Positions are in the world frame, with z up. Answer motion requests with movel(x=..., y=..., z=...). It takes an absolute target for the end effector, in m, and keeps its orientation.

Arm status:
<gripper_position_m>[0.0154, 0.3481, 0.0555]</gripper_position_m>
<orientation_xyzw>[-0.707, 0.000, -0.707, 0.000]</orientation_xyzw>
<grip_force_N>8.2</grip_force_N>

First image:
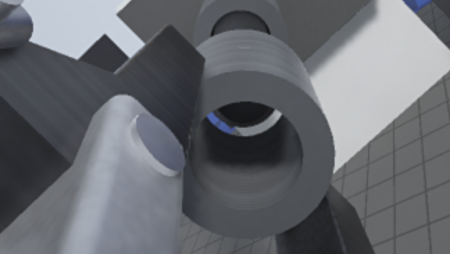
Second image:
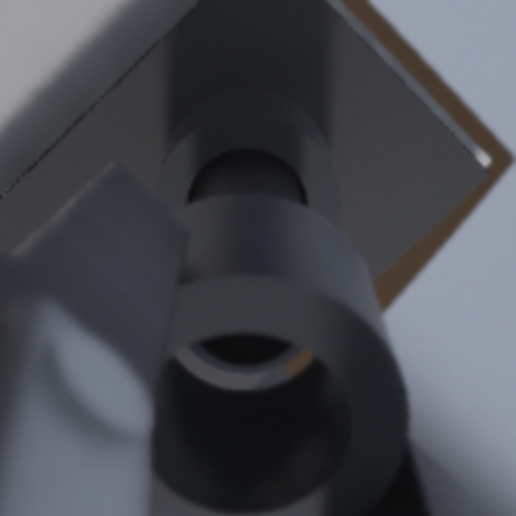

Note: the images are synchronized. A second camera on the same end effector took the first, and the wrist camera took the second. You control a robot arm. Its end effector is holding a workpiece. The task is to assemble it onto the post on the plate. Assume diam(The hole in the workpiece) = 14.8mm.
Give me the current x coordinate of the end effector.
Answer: 0.0154

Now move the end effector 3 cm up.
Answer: movel(x=0.0154, y=0.3481, z=0.0855)
